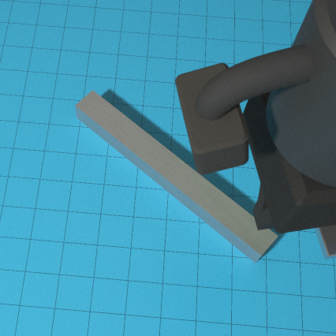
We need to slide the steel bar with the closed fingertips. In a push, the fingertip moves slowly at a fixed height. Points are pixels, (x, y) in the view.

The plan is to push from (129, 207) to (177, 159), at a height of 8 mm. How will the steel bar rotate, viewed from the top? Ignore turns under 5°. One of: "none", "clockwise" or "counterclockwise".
clockwise
